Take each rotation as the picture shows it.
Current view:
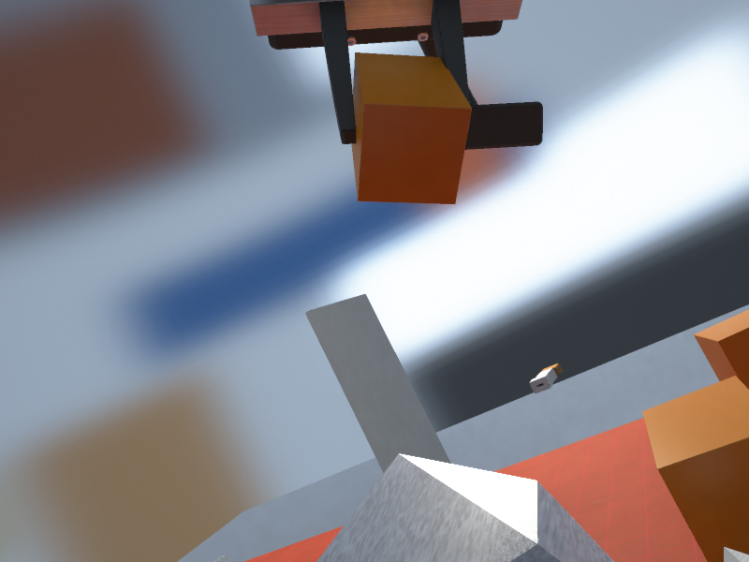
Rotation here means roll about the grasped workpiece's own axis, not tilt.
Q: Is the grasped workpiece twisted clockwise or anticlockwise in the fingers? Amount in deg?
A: Clockwise, 7°
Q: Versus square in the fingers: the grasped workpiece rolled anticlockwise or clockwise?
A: Clockwise
